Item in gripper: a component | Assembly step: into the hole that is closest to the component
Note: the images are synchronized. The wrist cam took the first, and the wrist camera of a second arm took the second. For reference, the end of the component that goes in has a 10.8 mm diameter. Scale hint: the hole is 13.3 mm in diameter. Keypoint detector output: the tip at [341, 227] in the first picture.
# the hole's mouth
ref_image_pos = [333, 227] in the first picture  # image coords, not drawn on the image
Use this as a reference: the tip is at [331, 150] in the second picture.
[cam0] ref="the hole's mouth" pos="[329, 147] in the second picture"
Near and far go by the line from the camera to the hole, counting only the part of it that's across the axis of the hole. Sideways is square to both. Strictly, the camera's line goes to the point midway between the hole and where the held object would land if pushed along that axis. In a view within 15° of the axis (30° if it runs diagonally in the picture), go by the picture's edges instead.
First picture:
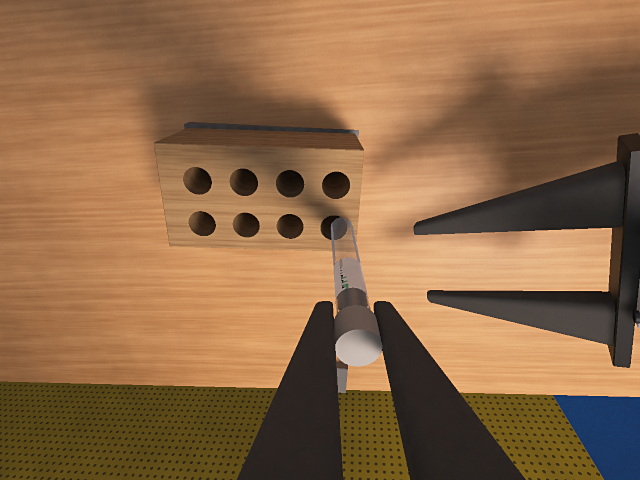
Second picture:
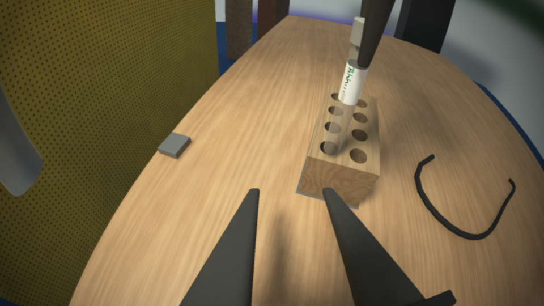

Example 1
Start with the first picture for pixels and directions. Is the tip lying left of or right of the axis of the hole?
right
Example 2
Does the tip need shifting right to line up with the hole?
no
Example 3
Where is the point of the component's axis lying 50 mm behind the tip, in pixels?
[349, 280]
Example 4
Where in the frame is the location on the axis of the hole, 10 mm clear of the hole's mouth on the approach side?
[334, 236]
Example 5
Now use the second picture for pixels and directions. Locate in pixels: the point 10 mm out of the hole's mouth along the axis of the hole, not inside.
[332, 137]
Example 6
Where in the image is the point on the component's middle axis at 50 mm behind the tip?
[351, 87]
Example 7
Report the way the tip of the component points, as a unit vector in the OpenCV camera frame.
[-0.02, 0.64, 0.77]
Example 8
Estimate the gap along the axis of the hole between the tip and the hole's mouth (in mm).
2.1 mm
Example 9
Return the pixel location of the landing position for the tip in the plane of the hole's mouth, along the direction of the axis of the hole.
[330, 152]
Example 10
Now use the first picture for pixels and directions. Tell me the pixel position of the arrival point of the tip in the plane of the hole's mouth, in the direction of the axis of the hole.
[341, 225]
